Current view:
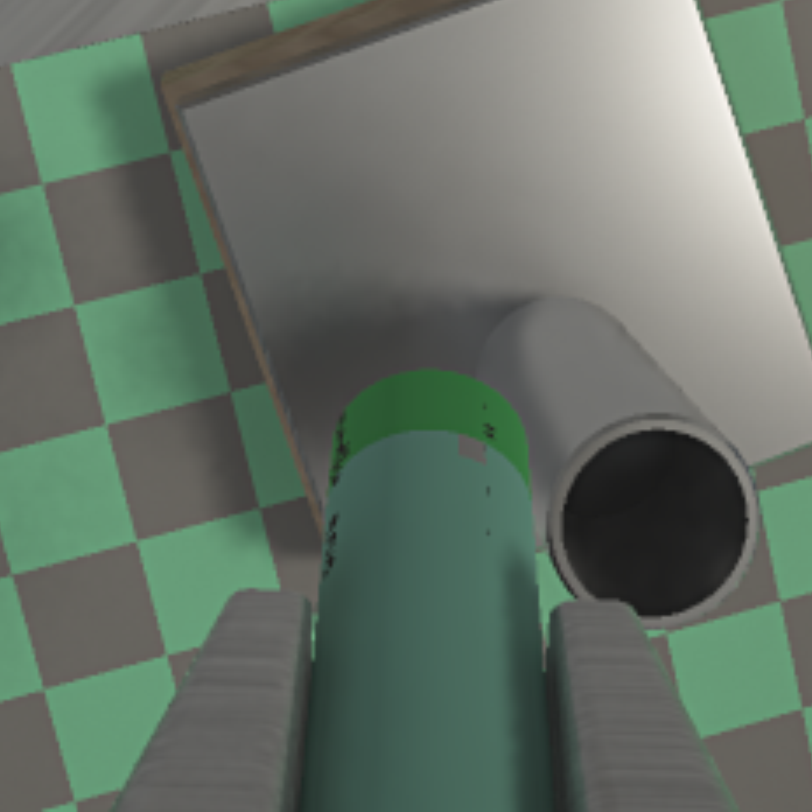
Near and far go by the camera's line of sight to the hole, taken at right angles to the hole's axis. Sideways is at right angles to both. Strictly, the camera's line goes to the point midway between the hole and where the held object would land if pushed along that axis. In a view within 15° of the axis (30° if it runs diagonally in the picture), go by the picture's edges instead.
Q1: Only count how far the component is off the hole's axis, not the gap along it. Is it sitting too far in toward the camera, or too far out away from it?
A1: Too far in toward the camera

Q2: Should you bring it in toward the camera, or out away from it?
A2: Out away from it

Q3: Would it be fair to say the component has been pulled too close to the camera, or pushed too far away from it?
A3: pulled

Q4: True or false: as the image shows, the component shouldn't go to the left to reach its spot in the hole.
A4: True

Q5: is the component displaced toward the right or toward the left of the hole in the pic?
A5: toward the left

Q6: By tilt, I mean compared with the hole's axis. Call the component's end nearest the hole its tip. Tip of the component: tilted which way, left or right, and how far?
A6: 14° to the right

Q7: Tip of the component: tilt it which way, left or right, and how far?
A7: 14° to the left

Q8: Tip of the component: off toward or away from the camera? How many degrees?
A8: Toward, 15°

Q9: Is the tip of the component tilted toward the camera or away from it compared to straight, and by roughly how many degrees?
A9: Toward the camera, 15°
